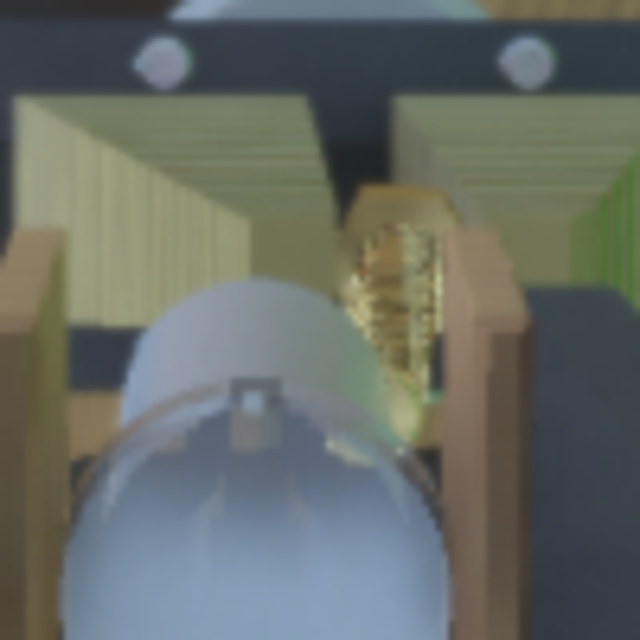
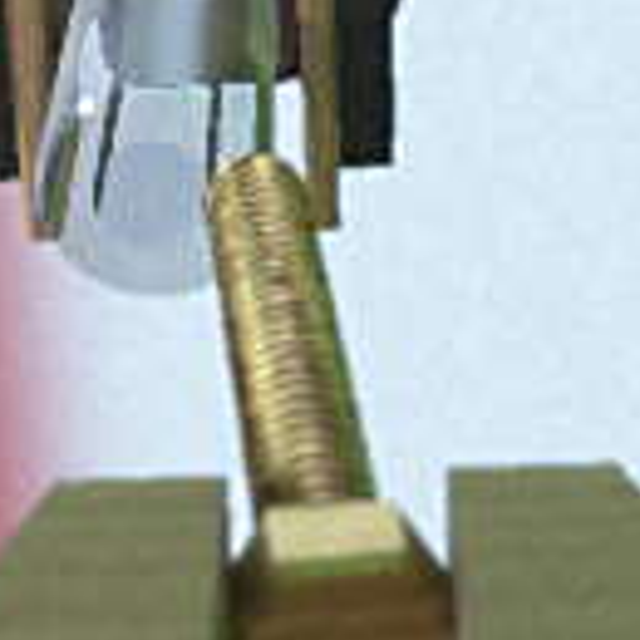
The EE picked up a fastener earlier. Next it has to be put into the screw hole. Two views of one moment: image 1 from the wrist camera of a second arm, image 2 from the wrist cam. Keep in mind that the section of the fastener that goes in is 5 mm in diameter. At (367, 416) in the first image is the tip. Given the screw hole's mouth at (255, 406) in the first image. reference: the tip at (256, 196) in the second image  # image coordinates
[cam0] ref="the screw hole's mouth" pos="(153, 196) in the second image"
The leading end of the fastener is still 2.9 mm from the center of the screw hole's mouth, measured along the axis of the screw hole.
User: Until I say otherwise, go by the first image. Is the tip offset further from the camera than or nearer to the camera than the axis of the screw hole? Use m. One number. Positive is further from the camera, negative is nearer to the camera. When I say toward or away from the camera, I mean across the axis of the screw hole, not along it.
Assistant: 0.0016

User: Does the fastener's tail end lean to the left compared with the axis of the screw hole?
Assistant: No

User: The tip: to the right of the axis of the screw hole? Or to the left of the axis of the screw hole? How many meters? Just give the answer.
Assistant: 0.0050 m right
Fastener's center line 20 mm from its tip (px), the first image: (390, 313)
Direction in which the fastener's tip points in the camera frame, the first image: [-0.10, 0.11, -0.99]
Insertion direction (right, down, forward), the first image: [0.00, 0.11, -0.99]
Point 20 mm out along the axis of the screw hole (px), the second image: (129, 414)
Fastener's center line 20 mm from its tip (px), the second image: (299, 420)
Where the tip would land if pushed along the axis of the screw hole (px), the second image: (257, 169)
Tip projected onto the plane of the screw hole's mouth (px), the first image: (369, 433)

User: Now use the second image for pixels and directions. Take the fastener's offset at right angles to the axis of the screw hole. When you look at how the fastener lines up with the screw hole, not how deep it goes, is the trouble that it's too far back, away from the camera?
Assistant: No

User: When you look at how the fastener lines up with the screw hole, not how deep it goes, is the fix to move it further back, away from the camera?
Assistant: Yes
